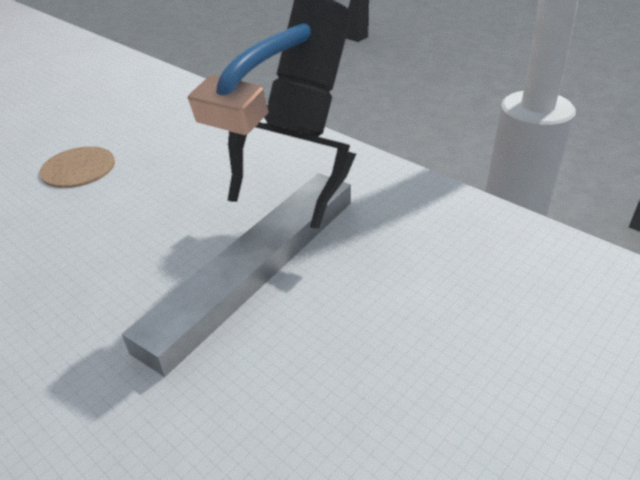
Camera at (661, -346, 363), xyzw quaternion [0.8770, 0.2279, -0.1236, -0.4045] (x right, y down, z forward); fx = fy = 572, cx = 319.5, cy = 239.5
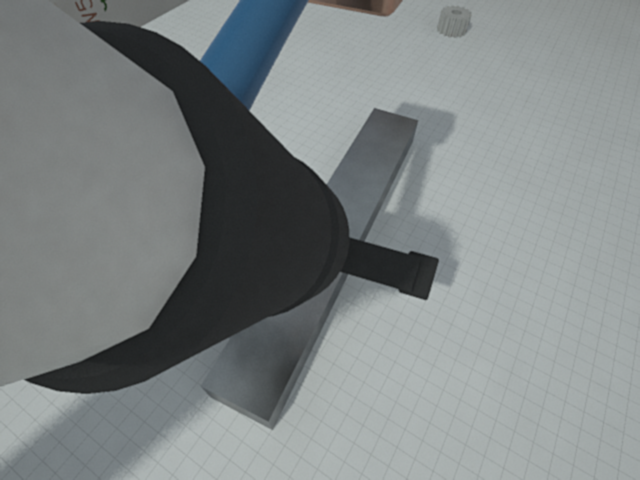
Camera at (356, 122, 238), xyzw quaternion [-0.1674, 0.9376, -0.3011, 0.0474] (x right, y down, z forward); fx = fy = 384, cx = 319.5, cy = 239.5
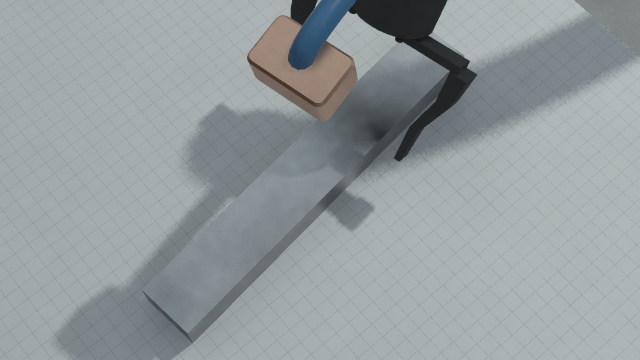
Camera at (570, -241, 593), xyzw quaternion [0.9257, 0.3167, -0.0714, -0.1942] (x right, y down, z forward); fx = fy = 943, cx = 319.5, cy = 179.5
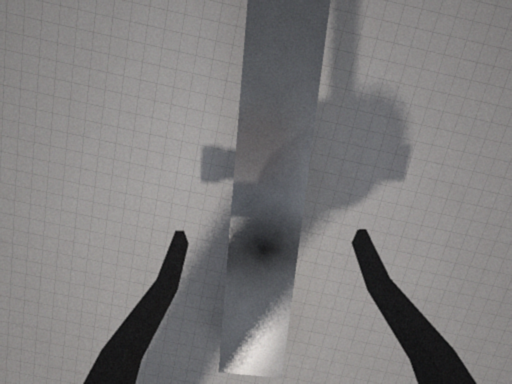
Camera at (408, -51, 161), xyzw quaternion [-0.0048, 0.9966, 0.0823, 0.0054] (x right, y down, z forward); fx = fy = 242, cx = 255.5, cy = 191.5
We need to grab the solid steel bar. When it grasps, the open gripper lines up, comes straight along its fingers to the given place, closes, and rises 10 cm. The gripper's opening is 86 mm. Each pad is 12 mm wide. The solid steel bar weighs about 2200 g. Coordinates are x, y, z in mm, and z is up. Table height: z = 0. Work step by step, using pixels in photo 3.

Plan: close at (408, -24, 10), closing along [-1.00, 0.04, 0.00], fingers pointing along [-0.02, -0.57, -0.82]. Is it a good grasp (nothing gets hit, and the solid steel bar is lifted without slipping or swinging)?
Open fingertips: (288, 126) and (385, 200)
Their height above the table: 10 mm
Way in: clear.
The fingers overlap it by 23 mm from their tips.
Width at the pads: 43 mm
Once gripped, the pads press on it head-on.
Weight: about 2200 g
Center of mass: (311, 174)
That's more twist than the pads can resist.
Answer: No
